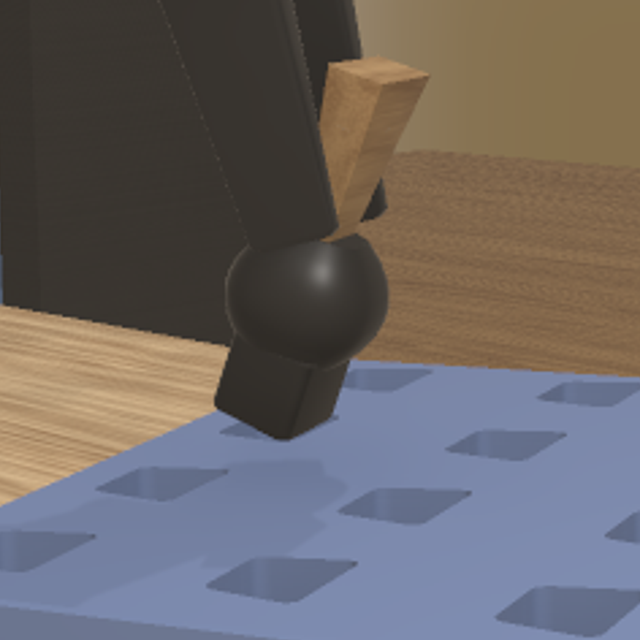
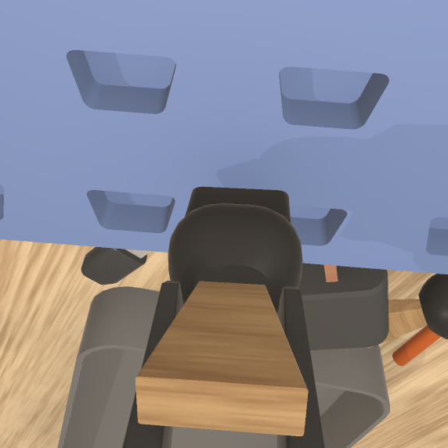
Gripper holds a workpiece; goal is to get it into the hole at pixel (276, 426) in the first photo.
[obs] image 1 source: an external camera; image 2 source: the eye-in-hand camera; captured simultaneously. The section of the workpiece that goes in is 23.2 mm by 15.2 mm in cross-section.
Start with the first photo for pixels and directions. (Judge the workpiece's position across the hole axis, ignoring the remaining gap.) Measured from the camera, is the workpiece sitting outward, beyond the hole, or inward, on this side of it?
Inward
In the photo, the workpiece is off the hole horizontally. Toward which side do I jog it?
The right side
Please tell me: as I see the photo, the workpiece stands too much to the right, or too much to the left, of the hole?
Too much to the left
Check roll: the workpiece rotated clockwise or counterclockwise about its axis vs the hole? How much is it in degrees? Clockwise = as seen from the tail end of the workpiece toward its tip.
Counterclockwise, 4°
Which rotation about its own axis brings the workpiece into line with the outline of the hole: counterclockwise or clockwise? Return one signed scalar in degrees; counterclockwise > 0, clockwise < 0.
-4
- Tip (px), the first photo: (268, 414)
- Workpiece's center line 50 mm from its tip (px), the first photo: (361, 127)
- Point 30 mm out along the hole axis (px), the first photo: (272, 257)
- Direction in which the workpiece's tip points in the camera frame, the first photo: [-0.27, 0.92, 0.27]
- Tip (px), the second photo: (239, 214)
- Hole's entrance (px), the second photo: (132, 212)
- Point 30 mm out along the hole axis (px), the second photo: (110, 307)
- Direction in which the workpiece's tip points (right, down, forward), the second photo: [0.08, -0.39, 0.92]
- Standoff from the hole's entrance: 8.6 mm
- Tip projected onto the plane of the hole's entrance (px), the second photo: (240, 190)
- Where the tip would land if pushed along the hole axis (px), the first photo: (270, 465)
